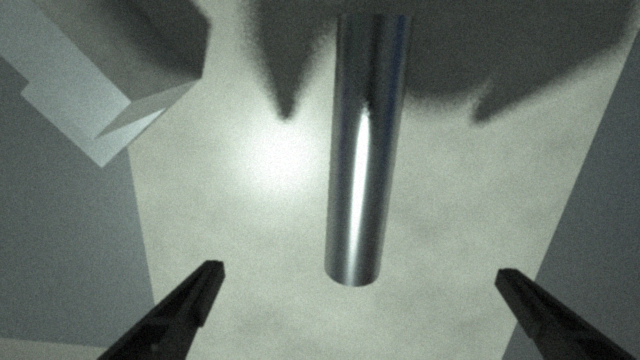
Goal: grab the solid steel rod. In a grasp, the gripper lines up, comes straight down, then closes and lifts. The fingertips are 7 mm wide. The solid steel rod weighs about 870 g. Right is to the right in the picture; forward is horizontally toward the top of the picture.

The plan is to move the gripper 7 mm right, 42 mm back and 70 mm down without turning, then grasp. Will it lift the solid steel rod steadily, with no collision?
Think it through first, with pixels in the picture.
Open fingertips: (281, 249) and (436, 253)
Their height above the table: 17 mm
Way in: clear.
The fingers overlap it by 16 mm from their tips.
Width at the pads: 32 mm
Once gripped, the pads press on it about 5° from head-on.
Weight: about 870 g
Center of mass: (362, 161), 55 mm horizontally from the middle of where it's gripped
That's more twist than the pads can resist.
Answer: No.
